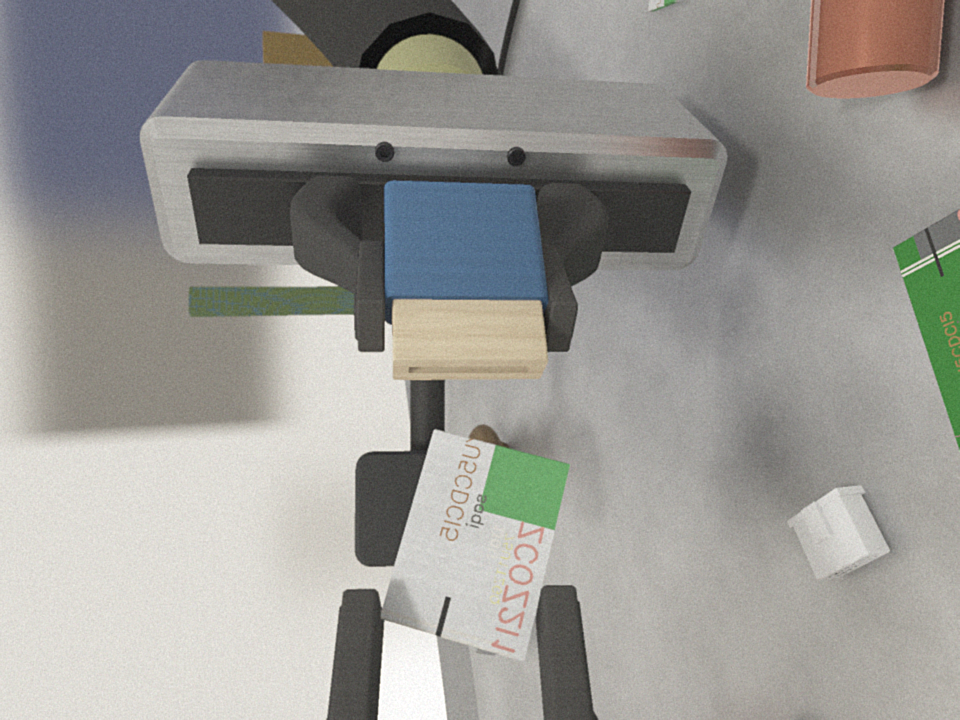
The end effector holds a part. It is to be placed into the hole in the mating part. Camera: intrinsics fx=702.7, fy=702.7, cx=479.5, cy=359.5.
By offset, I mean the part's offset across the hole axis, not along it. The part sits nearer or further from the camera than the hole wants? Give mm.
Nearer, 13.7 mm.
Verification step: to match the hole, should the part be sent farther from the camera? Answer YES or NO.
YES
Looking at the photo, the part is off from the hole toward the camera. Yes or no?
Yes
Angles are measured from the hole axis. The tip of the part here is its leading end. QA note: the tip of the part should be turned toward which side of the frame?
Left
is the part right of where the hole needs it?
yes
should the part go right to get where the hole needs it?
no
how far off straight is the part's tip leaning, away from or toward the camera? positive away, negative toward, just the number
-10°
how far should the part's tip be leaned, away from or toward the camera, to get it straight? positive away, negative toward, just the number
+10°
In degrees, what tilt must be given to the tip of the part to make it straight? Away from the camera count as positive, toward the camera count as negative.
+10°
